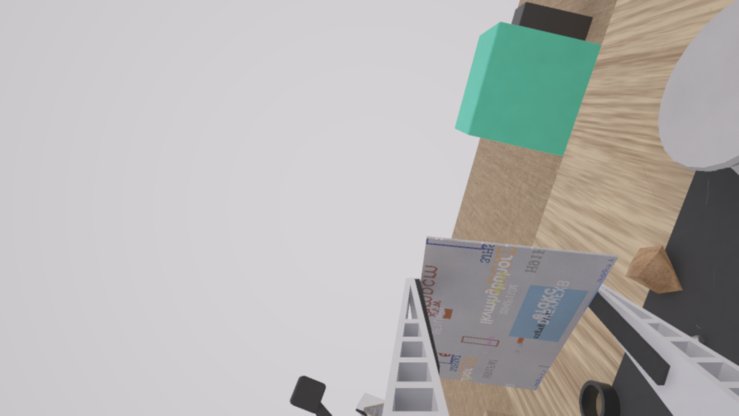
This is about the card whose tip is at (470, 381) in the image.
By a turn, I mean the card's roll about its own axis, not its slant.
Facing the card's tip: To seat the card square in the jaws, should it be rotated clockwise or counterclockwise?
Clockwise
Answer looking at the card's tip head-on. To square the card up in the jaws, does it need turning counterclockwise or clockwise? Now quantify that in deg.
7.9° clockwise
